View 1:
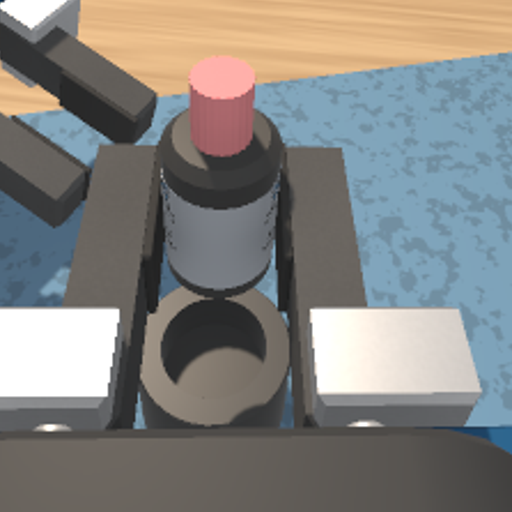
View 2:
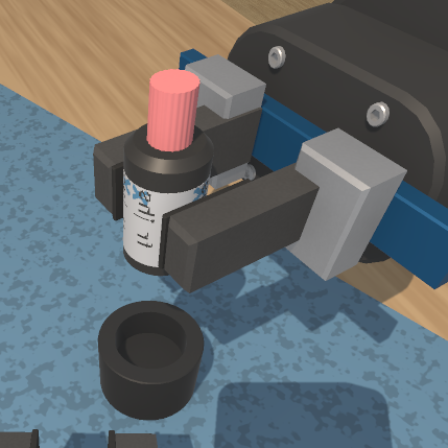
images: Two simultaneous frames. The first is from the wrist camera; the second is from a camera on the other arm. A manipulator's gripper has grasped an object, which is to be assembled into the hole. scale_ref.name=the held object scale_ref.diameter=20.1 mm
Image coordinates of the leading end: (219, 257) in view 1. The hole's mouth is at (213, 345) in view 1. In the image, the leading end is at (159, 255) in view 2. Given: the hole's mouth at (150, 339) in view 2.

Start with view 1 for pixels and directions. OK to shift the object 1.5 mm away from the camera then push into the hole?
Yes. It's already straight, so go ahead.
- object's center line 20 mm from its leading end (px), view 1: (220, 189)
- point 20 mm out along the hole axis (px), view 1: (213, 295)
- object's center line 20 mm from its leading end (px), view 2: (164, 192)
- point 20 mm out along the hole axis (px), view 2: (154, 298)
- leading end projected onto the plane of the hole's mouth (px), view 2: (152, 334)
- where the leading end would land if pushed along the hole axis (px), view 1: (219, 351)

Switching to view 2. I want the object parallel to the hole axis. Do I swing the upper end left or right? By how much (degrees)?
0°

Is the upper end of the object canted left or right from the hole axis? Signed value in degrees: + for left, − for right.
0
